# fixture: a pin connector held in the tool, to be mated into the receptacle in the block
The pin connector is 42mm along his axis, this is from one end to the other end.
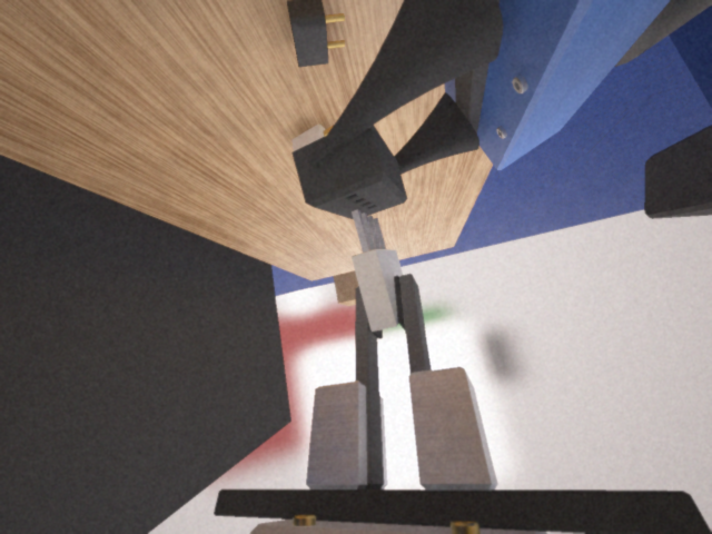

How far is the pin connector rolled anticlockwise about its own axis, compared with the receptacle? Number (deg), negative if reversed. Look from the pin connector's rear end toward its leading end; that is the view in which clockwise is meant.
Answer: 0

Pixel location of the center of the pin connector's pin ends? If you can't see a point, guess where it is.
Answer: (366, 215)

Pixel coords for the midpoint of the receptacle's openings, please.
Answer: (362, 202)

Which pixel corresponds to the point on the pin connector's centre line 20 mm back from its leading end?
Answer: (379, 264)

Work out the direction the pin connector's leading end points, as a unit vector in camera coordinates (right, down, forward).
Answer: [-0.26, -0.96, 0.04]

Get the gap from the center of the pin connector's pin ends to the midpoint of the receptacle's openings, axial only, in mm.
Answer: 5

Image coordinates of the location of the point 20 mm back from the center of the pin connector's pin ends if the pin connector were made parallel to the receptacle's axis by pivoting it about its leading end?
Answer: (379, 264)

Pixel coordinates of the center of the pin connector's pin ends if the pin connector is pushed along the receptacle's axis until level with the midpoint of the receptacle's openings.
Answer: (362, 202)
